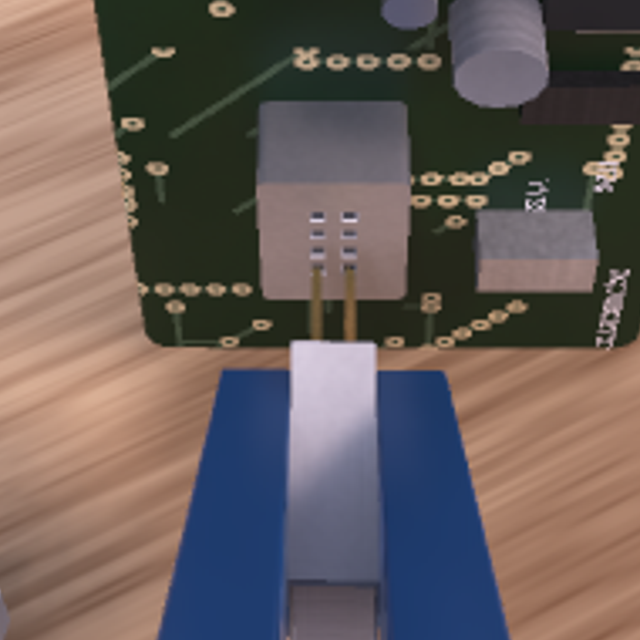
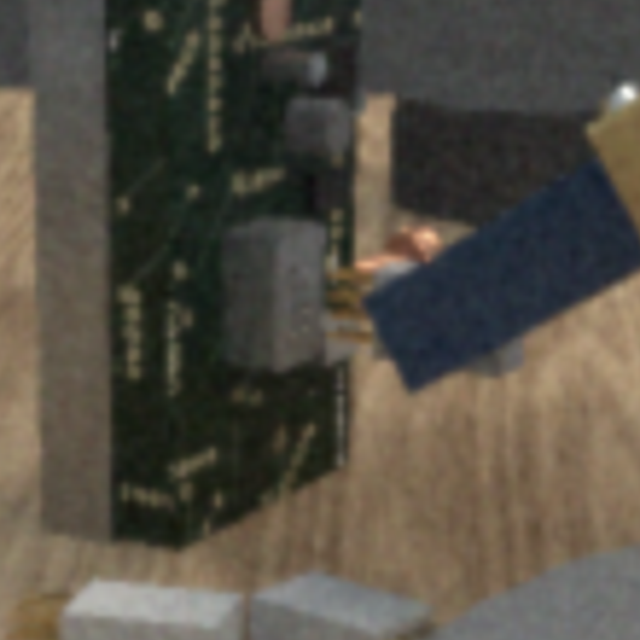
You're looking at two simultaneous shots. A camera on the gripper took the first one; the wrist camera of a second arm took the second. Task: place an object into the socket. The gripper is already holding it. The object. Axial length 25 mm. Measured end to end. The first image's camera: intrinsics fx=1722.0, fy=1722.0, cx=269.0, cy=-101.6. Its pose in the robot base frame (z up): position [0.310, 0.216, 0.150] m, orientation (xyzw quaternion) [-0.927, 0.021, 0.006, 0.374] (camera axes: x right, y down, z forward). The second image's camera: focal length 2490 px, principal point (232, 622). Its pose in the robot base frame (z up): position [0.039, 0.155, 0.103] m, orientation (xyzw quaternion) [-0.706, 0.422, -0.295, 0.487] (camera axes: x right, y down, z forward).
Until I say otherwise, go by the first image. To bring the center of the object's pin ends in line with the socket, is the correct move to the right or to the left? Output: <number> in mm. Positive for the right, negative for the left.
+0.1
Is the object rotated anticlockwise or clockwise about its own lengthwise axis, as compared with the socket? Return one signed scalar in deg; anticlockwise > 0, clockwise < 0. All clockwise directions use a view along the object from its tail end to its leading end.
0
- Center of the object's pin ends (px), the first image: (333, 297)
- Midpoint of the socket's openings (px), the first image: (333, 243)
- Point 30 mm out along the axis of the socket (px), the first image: (337, 622)
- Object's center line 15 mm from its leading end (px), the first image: (333, 480)
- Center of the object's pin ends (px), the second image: (334, 302)
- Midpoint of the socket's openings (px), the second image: (300, 297)
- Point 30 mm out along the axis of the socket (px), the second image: (518, 328)
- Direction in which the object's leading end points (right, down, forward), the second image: [-0.85, -0.19, 0.49]
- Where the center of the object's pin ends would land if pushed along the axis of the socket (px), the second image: (300, 297)
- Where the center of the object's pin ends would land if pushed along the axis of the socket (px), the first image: (332, 244)
